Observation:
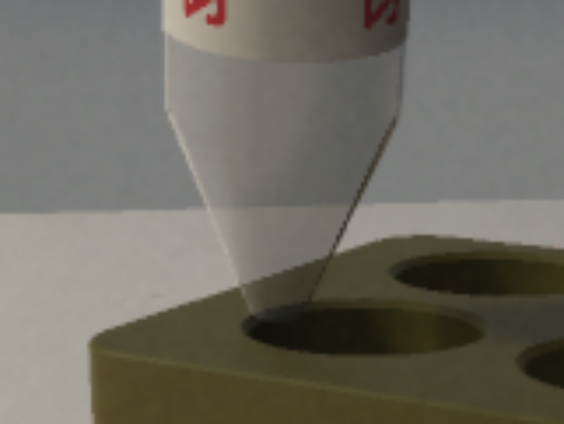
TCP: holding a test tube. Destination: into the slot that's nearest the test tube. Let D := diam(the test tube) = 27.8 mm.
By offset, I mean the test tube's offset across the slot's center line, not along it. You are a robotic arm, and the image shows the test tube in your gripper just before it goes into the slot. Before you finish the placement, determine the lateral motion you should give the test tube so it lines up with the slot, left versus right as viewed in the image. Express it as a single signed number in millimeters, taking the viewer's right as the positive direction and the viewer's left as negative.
+11.0 mm
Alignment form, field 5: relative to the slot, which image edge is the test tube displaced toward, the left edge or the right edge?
Left edge
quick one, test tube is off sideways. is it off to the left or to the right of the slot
to the left
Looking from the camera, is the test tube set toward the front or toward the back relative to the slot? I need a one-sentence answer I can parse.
It is set toward the back.
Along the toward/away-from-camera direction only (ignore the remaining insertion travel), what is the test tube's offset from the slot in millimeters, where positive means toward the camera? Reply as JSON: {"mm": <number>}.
{"mm": -5.3}
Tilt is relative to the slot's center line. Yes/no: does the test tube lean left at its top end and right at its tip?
no
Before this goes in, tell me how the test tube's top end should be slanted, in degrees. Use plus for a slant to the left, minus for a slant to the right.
+3°
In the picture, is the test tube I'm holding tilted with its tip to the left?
Yes
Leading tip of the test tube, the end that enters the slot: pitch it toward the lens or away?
Toward the lens
